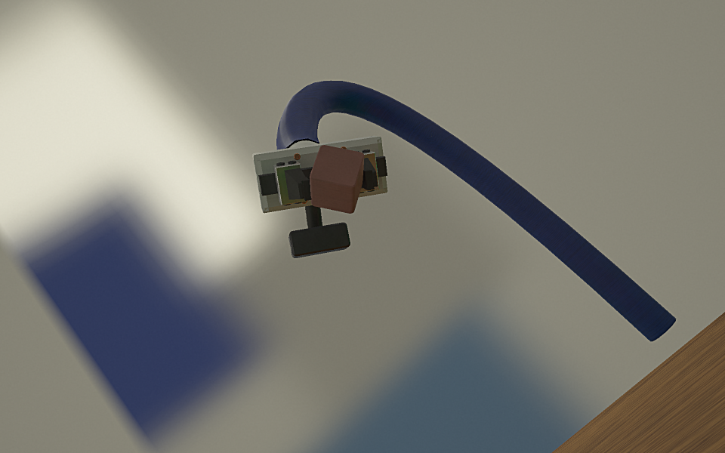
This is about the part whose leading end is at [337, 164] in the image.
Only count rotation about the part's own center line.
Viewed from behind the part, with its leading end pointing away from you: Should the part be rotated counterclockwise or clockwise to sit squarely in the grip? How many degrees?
27.1 deg clockwise
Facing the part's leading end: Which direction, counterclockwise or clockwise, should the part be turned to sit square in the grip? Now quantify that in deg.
27.1 deg counterclockwise
